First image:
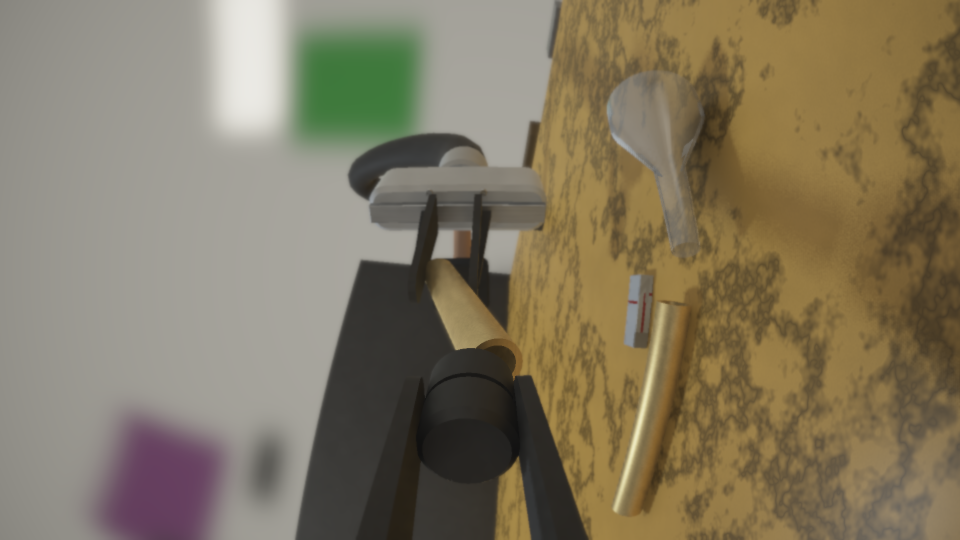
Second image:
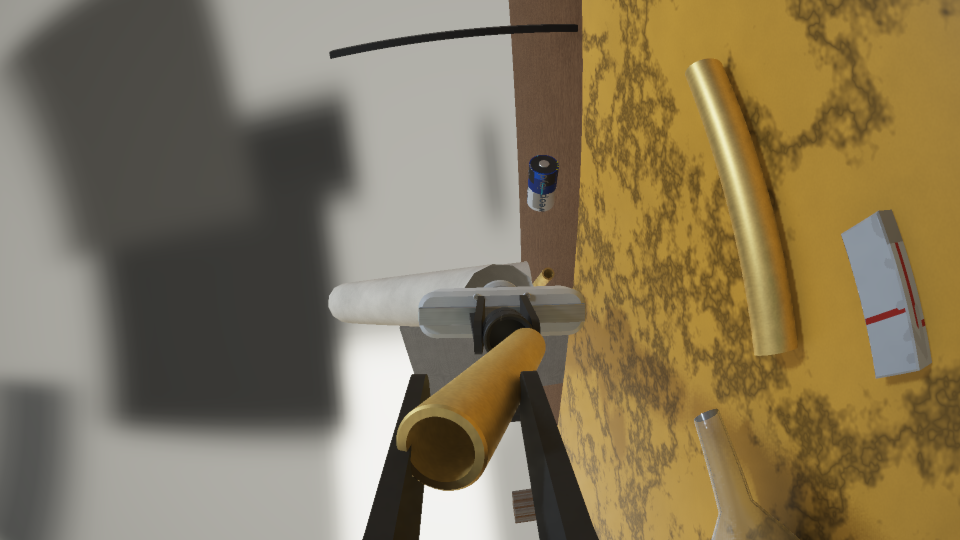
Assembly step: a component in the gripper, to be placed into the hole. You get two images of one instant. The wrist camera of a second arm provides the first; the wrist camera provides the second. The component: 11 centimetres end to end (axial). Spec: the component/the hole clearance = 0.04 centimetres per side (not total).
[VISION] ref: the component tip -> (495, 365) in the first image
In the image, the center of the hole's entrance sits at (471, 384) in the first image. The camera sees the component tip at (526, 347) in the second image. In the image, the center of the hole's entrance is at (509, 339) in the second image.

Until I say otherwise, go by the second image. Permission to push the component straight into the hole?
Not yet. Tilt the component's back end 15° to the right, pivoting on its tip. Shift the component 0.0065 m to the left and 0.0022 m toward the top of the picture. Then guide it straight in.

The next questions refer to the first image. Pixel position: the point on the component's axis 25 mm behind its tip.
(475, 332)

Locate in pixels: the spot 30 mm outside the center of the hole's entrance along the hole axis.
(475, 337)

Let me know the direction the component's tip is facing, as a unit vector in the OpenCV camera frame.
[0.24, 0.24, -0.94]

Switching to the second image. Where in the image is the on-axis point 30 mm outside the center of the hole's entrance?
(517, 354)

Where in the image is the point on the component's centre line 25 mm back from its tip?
(517, 358)

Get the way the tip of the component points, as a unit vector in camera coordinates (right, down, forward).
[0.24, 0.01, 0.97]

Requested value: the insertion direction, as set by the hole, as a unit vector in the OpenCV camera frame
[-0.02, -0.02, 1.00]

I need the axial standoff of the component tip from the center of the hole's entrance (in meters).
0.0067 m

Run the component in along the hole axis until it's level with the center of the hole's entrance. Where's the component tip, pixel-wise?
(524, 344)

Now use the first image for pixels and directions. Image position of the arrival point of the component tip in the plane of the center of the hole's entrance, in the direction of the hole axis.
(495, 377)

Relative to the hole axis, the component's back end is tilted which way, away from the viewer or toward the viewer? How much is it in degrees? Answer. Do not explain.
Away, 2°

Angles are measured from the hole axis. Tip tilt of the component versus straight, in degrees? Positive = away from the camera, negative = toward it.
-2°

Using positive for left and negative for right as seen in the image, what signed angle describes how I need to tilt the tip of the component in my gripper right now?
15°
